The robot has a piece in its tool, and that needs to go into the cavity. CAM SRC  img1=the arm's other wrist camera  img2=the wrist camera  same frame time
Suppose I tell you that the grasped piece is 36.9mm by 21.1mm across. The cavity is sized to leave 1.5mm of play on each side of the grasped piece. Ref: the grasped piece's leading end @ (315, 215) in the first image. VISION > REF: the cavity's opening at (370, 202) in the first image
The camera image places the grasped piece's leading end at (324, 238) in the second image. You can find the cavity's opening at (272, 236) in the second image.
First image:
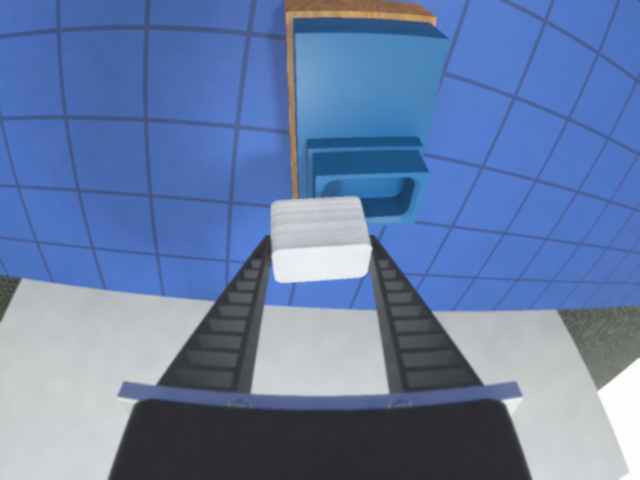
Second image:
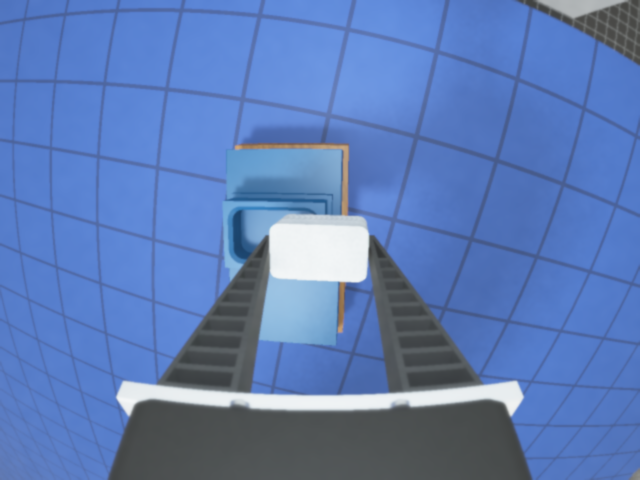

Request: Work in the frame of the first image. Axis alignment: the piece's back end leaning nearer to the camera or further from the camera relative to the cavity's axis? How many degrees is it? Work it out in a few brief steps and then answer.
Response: If it were straight, the piece would be seen about 47° from end-on
It's seen about 47° from end-on
Its back end leans 47 - 47 = 0°
So: 0°
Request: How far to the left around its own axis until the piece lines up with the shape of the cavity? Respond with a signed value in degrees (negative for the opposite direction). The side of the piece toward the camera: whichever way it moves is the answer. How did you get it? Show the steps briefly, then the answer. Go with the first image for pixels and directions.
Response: Across its leading end, its midline runs from (272, 218) to (358, 213)
Matched to the cavity, that would run from (272, 218) to (358, 213)
So it's rolled about 0°
So: 0
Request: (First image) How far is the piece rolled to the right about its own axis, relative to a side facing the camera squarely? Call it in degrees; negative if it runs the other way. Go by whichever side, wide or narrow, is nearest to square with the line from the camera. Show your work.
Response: Across its leading end, its midline runs from (272, 218) to (358, 213)
Square to the camera, that would run from (272, 221) to (358, 210)
So it's rolled about 5° to the right
So: 5
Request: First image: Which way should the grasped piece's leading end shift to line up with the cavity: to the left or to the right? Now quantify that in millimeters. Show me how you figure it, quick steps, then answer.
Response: Leading end at (315, 215), cavity at (370, 202)
Gap along the axis ≈ 5.4 mm
Pushed straight in, it lands at (314, 206)
Its miss has a component of 55.4 px to the left
Scale that way ≈ 2.3 px/mm
Offset = 55.4 / 2.3 = 24.1 mm
So: 24.1 mm right
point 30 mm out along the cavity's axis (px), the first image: (384, 256)
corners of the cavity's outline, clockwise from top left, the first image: (325, 183), (418, 180), (407, 218), (324, 223)
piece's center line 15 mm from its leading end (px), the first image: (319, 243)
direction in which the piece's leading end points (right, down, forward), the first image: [-0.10, -0.77, 0.63]
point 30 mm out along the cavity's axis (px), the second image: (255, 252)
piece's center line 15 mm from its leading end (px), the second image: (320, 246)
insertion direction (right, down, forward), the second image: [0.10, -0.21, 0.97]
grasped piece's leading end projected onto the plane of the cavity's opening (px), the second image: (325, 236)
